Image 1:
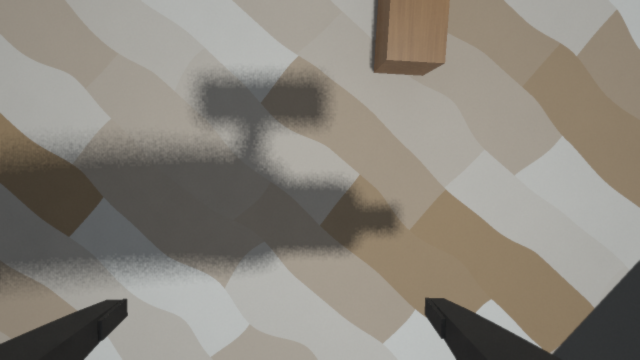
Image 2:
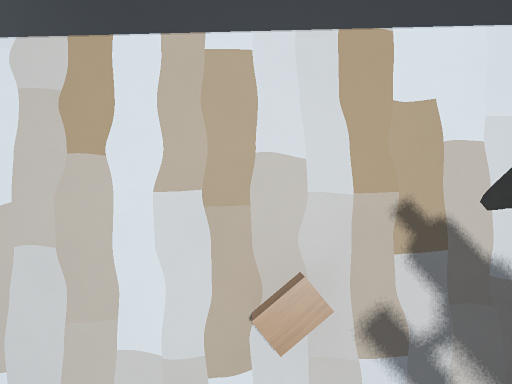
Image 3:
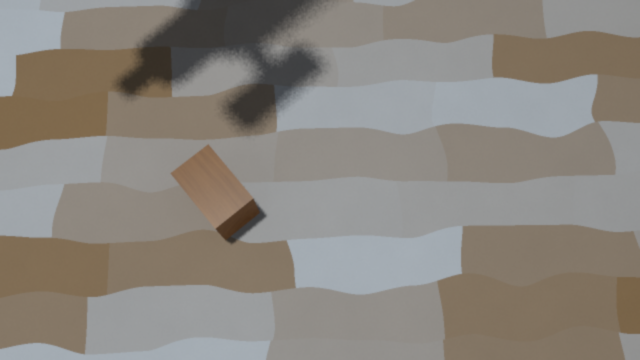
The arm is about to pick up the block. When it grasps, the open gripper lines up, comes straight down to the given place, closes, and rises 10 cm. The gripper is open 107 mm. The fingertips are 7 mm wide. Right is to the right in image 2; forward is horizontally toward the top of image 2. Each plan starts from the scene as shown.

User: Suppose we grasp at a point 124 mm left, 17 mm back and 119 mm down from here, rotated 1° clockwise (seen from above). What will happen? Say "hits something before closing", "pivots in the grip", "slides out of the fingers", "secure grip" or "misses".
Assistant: secure grip

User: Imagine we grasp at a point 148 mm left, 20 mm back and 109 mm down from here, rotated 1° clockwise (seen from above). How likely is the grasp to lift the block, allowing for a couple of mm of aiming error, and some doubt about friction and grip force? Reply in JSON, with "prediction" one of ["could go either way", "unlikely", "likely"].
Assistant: {"prediction": "likely"}

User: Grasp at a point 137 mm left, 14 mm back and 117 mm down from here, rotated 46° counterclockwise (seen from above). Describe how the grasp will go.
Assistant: It slips out as the fingers close.

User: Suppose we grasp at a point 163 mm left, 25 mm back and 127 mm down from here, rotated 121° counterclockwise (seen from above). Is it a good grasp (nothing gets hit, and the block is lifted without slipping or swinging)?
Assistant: No

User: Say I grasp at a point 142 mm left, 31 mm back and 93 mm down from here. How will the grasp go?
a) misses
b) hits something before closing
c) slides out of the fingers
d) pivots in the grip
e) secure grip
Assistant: e

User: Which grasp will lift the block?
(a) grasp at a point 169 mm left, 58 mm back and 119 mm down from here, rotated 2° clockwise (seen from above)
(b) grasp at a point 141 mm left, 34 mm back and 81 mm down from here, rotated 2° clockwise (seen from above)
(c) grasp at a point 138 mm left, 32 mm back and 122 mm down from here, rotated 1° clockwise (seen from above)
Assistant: (c)

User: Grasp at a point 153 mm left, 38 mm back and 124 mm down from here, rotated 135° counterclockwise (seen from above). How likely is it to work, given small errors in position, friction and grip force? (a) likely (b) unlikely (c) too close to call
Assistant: a

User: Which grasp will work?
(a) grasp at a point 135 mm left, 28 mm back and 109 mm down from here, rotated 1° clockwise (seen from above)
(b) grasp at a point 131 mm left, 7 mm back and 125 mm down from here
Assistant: (a)
